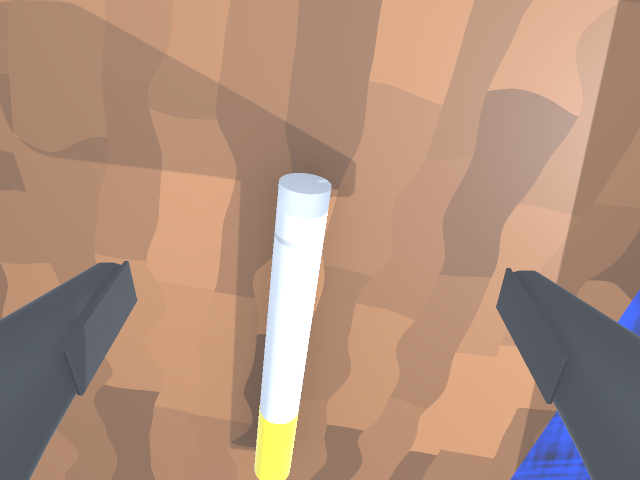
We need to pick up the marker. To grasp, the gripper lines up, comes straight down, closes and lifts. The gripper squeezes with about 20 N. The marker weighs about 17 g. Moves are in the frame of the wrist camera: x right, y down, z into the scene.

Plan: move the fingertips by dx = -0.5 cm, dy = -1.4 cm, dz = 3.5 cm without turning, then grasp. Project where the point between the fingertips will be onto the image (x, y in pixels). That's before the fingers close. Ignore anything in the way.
(302, 232)

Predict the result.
It's held firmly, and lifts cleanly.
